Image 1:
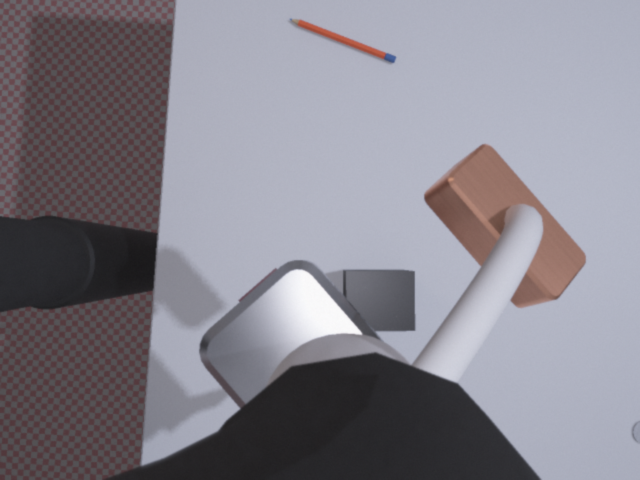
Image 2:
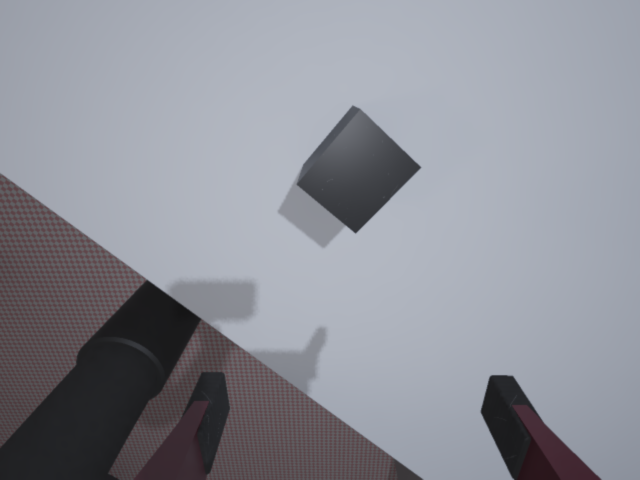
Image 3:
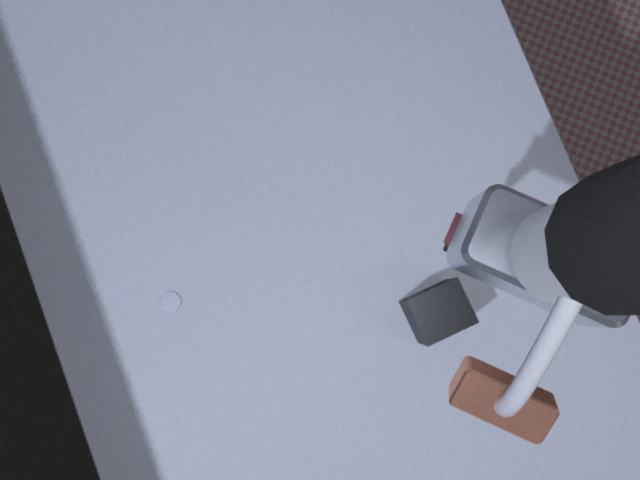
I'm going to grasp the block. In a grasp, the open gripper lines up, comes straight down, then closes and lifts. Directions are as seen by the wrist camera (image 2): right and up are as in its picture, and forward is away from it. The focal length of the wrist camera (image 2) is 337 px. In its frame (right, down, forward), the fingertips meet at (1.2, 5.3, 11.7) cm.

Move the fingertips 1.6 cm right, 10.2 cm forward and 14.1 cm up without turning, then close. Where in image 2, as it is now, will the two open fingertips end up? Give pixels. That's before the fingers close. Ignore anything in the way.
(295, 105) and (432, 104)

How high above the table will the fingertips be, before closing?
3.9 cm

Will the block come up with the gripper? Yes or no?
No

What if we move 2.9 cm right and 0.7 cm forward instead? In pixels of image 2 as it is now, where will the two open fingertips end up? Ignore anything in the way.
(310, 382) and (552, 385)
